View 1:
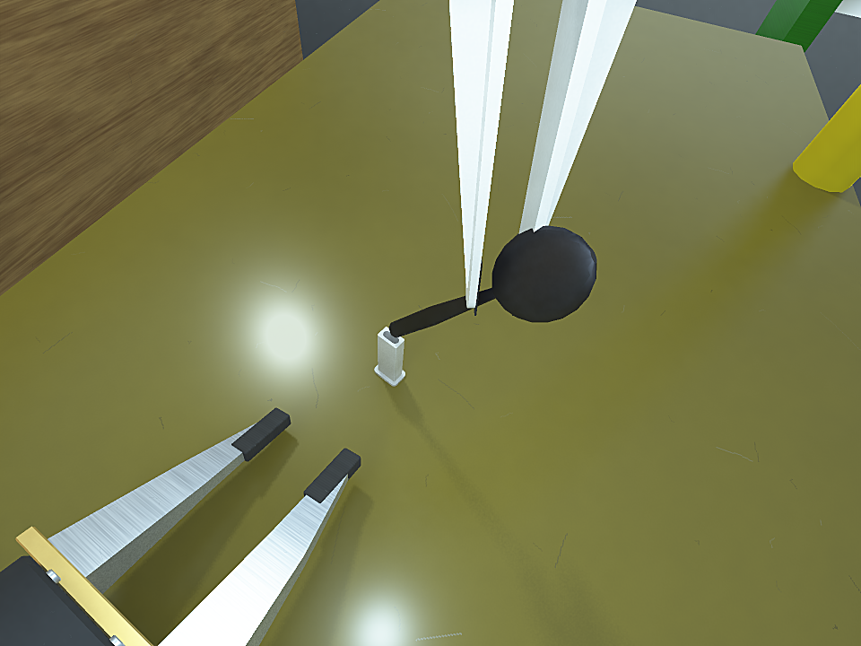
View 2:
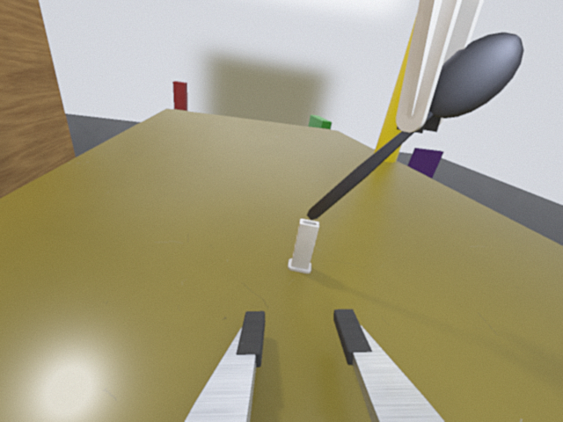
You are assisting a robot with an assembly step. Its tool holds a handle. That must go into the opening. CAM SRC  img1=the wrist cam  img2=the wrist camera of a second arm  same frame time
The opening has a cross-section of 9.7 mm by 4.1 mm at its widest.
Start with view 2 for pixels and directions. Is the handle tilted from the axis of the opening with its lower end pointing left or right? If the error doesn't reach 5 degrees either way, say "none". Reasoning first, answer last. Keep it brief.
Lower end at (309, 217)
50 mm back along its center line: (369, 165)
If it were straight, that would be at (326, 142)
The difference has a component of 48.1 px right
At about 1.77 px/mm, that's 48.1 / 1.77 = 27.2 mm
Its top leans asin(27.2 / 50) = 33° that way, so its lower end points left
=> Left

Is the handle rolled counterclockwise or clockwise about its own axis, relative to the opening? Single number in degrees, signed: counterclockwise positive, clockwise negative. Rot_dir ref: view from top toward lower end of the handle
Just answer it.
-23

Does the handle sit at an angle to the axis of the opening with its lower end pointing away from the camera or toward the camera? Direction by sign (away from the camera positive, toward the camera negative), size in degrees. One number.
0

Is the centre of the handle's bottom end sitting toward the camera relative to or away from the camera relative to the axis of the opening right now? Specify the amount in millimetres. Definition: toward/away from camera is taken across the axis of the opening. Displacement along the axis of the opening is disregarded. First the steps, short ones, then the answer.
View 2: lower end at (309, 217), opening at (309, 222)
View 1: lower end at (391, 331), opening at (391, 337)
Let g be the gap along the axis, d the offset away from view 2's camera, and s the offset to the right in view 2
s ≈ -1.1 mm
In view 2 it looks 3.3 mm out along the axis: 0.88 g + 0.47 d = 3.3
In view 1 it looks 0.0 mm across the axis (right is positive): 0.7 d + 0.72 s = 0.0
Solving: g = 3.1 mm, d = 1.1 mm
=> Away, 1.1 mm

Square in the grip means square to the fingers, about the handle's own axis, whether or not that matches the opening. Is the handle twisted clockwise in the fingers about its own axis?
No

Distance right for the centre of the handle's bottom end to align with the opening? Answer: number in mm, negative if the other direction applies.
1.1

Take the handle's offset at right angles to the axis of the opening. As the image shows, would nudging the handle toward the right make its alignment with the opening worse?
No
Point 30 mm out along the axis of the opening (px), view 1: (392, 301)
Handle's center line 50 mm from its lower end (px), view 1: (439, 313)
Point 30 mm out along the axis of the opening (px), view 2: (319, 180)
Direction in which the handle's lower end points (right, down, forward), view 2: [-0.65, 0.62, 0.44]
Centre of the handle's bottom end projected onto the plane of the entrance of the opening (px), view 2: (308, 221)
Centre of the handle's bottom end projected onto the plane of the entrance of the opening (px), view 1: (391, 334)
